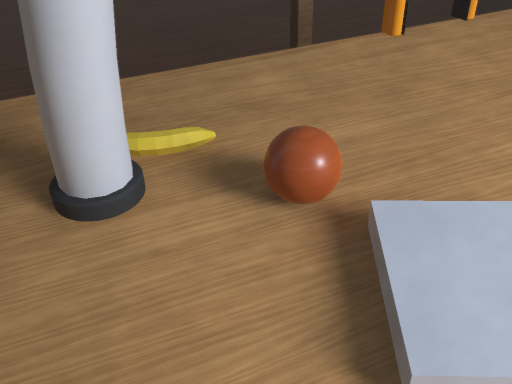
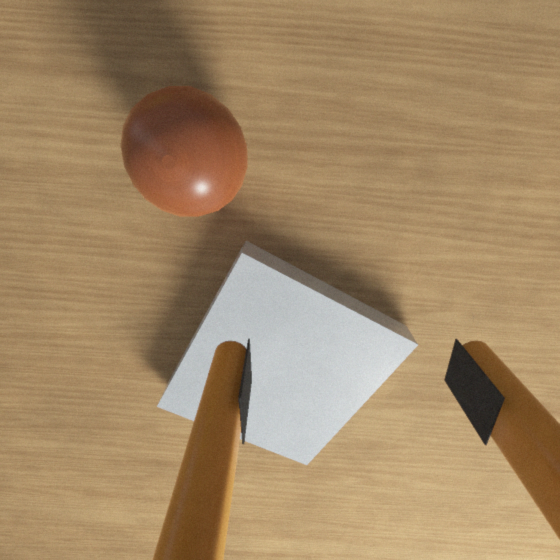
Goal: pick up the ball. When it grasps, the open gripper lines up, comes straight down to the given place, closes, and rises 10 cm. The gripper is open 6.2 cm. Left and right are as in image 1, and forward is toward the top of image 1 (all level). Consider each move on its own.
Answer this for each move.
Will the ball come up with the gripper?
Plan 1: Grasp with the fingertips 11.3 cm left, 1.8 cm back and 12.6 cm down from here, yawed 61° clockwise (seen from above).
No.
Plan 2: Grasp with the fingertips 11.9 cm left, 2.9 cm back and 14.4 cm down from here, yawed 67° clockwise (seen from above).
No.
